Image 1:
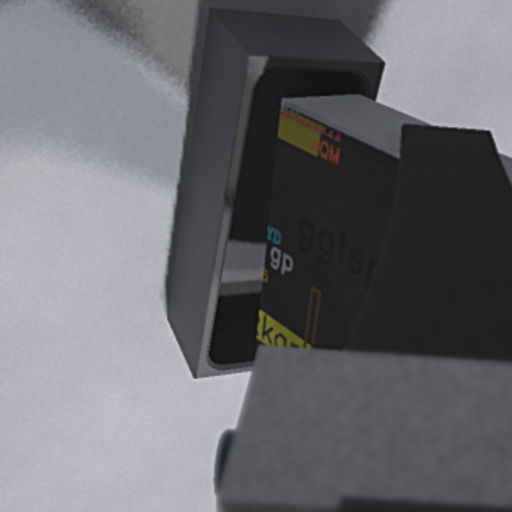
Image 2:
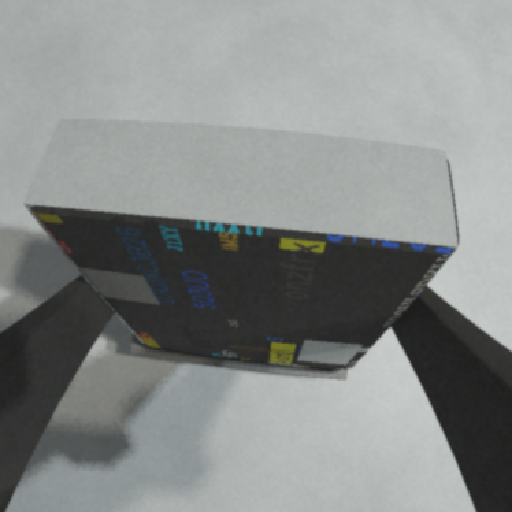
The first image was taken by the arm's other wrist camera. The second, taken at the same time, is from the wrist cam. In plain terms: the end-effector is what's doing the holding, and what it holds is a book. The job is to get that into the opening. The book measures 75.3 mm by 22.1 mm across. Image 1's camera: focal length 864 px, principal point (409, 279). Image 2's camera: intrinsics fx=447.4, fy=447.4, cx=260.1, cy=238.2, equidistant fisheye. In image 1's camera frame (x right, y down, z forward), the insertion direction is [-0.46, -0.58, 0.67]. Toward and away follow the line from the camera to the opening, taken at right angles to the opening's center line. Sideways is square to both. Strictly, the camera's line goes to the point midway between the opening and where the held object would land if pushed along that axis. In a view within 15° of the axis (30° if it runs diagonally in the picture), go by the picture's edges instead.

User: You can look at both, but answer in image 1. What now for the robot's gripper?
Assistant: Tilt the book's tail end 17° to the left, pivoting on its leading end. Then slide it straight in.
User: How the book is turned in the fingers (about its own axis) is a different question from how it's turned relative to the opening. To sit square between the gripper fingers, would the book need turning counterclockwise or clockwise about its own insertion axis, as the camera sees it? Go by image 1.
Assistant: Counterclockwise
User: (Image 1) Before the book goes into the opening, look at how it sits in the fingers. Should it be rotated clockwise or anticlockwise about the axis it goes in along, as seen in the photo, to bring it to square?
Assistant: It should be rotated anticlockwise.
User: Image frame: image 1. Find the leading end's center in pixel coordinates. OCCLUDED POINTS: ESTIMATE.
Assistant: (300, 264)
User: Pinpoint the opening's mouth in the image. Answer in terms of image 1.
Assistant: (283, 233)
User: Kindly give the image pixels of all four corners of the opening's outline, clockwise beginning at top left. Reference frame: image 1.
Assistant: (259, 68), (371, 75), (301, 357), (207, 369)
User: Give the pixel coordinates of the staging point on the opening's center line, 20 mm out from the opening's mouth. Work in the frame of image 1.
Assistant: (317, 283)
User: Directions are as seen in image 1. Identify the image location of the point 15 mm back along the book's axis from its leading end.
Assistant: (345, 292)
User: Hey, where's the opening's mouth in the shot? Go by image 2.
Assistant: (245, 329)
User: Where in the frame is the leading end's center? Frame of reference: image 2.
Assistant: (250, 330)
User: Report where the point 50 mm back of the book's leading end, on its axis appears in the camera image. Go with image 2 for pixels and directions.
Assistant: (246, 273)
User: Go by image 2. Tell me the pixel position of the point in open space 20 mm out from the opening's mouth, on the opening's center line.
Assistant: (251, 328)
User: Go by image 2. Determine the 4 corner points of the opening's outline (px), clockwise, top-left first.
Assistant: (147, 281), (347, 309), (340, 372), (137, 347)
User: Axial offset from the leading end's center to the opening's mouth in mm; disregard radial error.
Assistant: 12 mm
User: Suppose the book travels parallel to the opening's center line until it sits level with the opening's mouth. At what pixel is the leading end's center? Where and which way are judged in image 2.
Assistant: (247, 330)
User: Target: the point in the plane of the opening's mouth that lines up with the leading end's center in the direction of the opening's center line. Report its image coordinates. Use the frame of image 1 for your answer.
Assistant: (281, 235)
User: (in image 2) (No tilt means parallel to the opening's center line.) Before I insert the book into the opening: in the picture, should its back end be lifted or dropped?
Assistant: Dropped
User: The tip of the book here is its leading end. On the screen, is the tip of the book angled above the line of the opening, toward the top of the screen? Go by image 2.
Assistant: No
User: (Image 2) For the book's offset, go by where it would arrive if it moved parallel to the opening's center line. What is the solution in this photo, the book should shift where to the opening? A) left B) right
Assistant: A
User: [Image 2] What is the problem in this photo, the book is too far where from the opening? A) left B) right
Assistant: B
